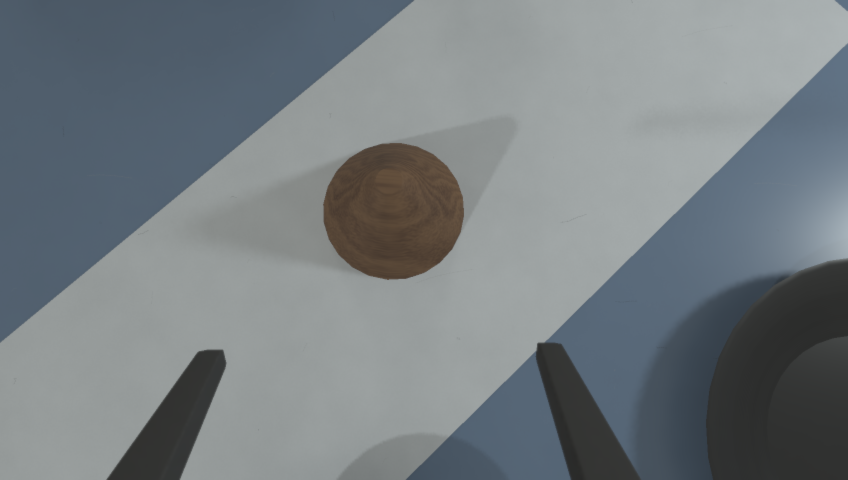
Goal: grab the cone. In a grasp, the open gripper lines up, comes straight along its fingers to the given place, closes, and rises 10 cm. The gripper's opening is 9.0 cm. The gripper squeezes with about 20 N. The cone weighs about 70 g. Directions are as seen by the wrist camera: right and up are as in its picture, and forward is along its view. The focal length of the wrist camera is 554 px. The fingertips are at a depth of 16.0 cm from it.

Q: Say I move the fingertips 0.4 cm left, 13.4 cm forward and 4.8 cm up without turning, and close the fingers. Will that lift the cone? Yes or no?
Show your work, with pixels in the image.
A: Open fingertips: [307, 212] and [477, 210]
Their height above the table: 2.6 cm
Way in: clear.
The fingers overlap it by 1.7 cm from their tips.
They meet a corner or a slope.
That's too steep for friction to hold.
Answer: No
